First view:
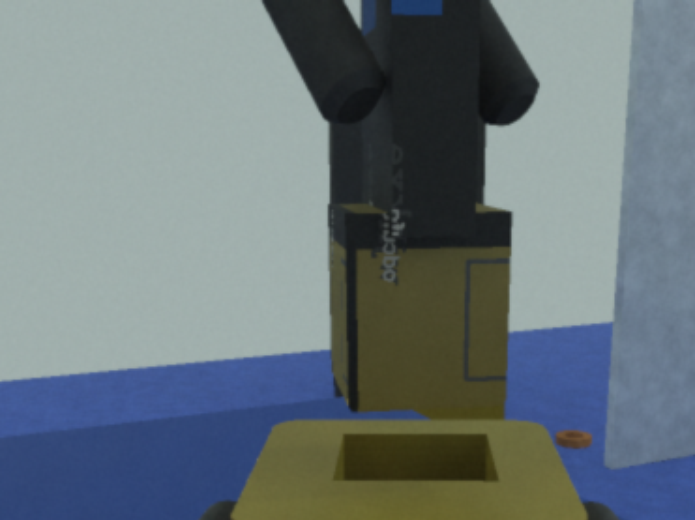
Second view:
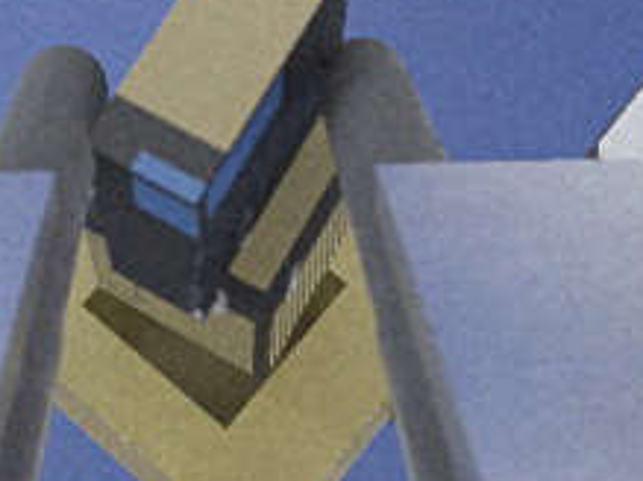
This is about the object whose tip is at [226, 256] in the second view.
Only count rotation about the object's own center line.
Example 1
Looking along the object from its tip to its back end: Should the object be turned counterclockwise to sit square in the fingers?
No
